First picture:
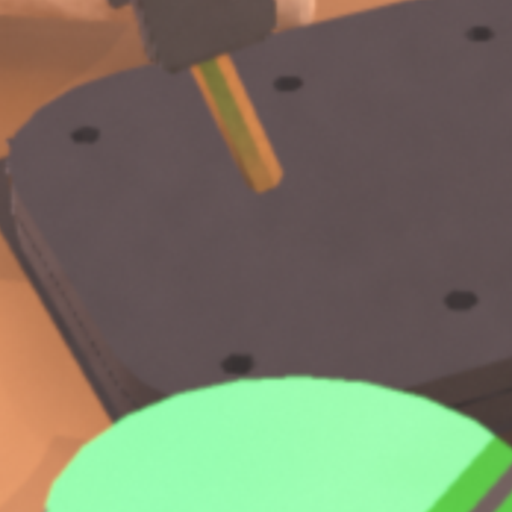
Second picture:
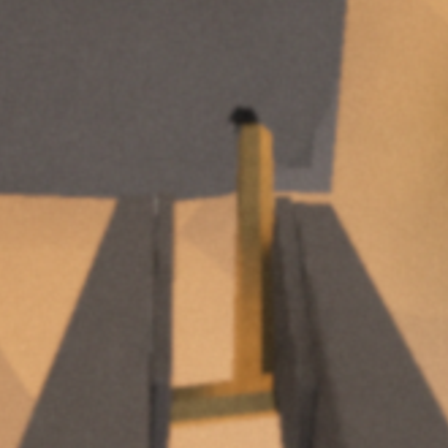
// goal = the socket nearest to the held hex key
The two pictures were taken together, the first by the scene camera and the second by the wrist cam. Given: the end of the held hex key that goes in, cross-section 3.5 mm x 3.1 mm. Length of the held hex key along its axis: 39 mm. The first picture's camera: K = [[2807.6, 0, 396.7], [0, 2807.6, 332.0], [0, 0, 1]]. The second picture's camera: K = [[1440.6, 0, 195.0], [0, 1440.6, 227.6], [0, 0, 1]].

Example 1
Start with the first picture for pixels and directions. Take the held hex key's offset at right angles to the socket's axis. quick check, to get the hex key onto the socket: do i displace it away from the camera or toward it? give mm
toward the camera, 1.3 mm

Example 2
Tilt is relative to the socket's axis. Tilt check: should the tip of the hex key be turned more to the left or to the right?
left

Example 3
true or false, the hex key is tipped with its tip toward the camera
false

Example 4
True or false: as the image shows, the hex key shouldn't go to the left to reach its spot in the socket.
False

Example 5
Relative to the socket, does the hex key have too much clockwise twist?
No.
